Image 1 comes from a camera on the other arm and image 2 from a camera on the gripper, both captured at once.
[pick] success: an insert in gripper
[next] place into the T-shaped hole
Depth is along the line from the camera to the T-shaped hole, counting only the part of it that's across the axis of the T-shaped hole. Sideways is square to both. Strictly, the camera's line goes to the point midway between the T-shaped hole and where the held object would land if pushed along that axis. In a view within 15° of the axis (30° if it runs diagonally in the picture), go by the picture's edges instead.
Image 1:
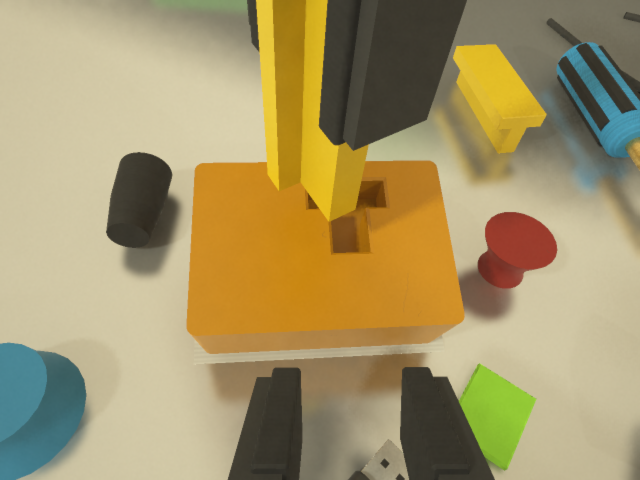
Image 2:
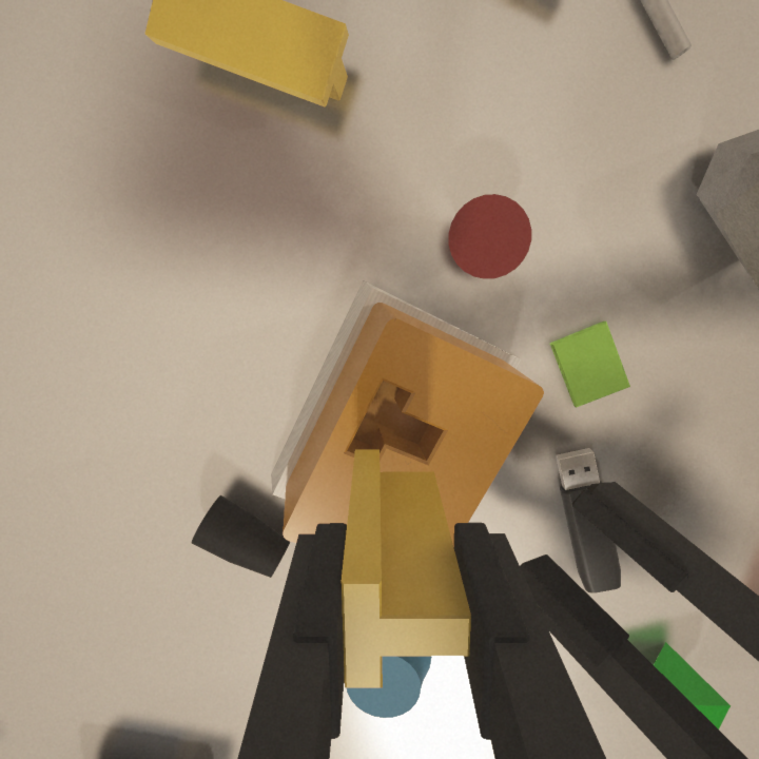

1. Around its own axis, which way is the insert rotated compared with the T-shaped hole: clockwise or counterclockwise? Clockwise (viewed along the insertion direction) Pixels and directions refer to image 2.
counterclockwise
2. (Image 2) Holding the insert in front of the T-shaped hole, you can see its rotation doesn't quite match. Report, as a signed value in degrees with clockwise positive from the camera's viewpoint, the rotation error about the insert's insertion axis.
-27 degrees
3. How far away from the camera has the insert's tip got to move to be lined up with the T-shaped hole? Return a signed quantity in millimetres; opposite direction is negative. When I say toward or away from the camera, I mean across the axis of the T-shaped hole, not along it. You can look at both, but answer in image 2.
-6.3
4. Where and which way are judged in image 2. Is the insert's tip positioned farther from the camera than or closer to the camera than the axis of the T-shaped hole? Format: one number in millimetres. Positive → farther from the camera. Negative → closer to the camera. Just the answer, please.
6.3
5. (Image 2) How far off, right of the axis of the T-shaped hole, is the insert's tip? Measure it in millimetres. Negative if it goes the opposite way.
-7.1
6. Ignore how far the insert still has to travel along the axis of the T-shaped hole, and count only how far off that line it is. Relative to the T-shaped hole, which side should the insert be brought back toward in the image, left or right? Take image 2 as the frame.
Right
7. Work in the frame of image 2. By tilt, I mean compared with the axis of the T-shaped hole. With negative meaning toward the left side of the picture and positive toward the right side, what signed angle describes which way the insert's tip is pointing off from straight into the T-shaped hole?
+6°
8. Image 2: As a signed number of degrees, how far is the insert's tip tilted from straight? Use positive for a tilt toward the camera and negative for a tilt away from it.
-6°
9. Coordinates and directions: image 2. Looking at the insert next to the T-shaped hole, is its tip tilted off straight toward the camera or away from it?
Its tip is tilted off away from the camera.
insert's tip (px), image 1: [321, 188]
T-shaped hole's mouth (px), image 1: [349, 214]
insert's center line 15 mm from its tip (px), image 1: [324, 148]
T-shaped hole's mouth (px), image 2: [401, 432]
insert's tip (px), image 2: [394, 485]
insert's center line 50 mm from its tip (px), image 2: [404, 612]
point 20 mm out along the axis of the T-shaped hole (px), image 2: [415, 463]
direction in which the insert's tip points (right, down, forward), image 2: [0.02, -0.25, 0.97]
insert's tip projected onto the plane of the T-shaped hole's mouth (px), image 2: [385, 459]
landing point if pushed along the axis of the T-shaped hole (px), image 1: [317, 214]
